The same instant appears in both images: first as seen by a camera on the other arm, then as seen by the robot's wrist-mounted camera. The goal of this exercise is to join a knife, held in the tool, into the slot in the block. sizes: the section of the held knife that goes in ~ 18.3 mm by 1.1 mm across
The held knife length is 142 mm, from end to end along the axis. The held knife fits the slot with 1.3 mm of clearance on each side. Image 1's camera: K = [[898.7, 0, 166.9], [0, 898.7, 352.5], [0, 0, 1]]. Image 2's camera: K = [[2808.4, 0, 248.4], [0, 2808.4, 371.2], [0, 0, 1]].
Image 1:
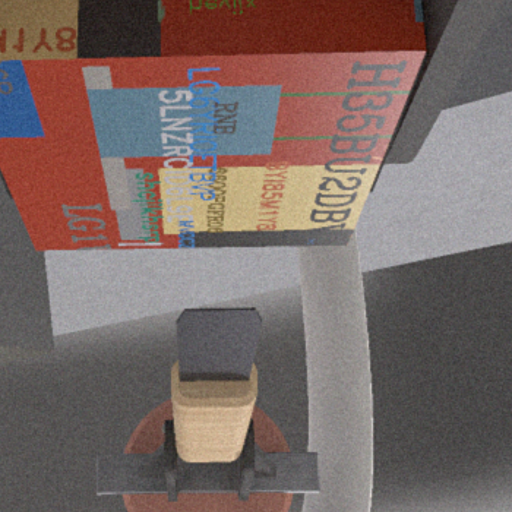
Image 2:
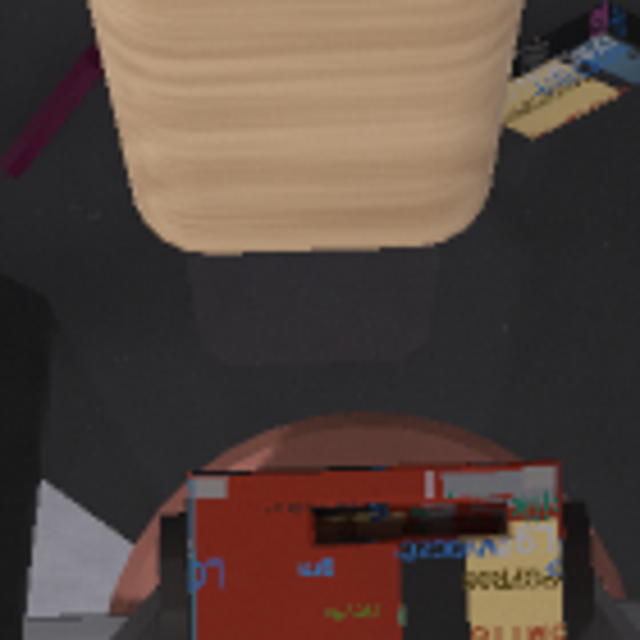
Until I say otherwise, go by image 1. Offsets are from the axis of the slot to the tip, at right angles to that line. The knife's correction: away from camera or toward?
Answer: Toward the camera.
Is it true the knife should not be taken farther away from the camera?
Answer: Yes
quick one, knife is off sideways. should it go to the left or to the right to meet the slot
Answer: to the left
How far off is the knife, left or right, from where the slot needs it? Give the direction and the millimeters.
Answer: 9.6 mm right
